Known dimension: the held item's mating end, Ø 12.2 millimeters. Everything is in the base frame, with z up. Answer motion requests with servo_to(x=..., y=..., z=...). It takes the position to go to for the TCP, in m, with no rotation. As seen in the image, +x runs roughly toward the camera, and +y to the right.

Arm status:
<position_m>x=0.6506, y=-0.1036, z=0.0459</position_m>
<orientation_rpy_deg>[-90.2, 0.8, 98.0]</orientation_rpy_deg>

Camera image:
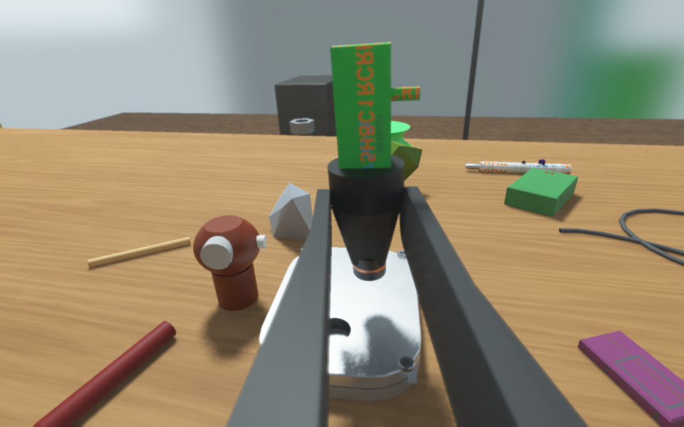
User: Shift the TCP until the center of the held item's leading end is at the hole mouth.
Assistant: servo_to(x=0.6640, y=-0.1159, z=0.0291)
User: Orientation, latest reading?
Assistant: [-90.2, 0.8, 98.0]
